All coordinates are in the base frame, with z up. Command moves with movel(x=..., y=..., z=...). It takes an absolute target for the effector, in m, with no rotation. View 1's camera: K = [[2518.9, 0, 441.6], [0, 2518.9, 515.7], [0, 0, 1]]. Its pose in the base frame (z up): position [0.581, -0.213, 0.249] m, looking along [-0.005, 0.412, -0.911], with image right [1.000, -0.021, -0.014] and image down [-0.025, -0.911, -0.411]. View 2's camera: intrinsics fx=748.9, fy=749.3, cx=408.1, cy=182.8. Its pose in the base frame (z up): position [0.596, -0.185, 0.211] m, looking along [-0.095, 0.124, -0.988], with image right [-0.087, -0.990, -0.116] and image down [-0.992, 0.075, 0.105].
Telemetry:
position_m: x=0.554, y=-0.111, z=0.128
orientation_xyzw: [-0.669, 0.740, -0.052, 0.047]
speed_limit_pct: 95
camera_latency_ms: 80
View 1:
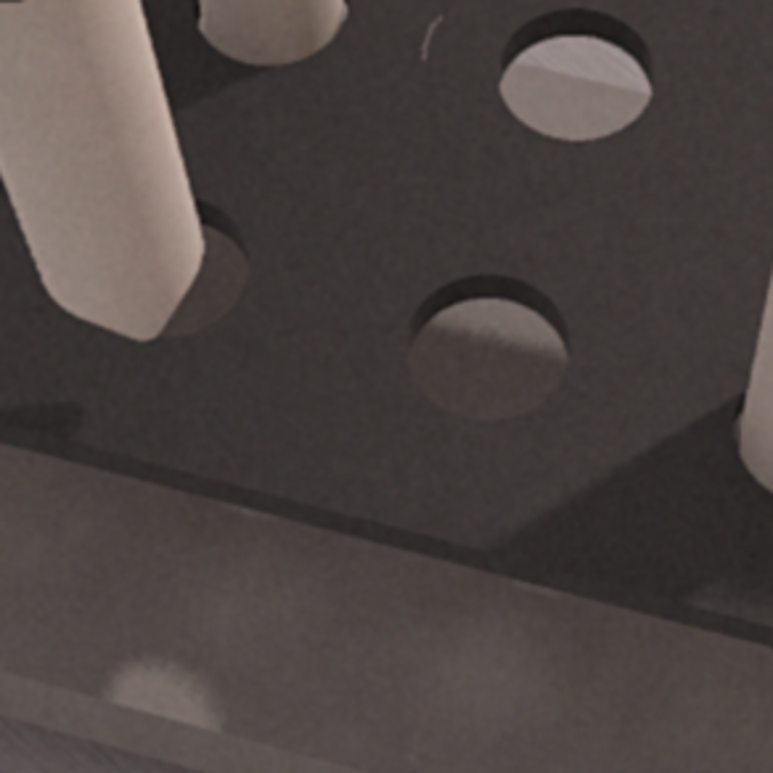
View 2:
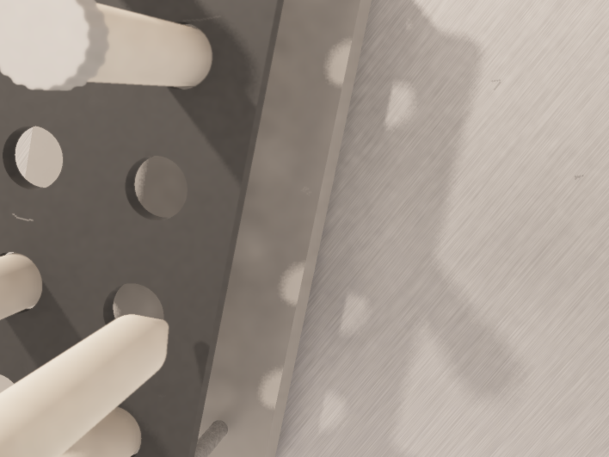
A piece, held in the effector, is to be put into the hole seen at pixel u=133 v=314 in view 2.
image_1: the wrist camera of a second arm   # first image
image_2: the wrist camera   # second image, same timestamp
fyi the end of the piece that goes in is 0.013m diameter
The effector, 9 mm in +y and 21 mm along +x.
movel(x=0.575, y=-0.102, z=0.128)
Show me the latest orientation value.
[-0.669, 0.740, -0.052, 0.047]
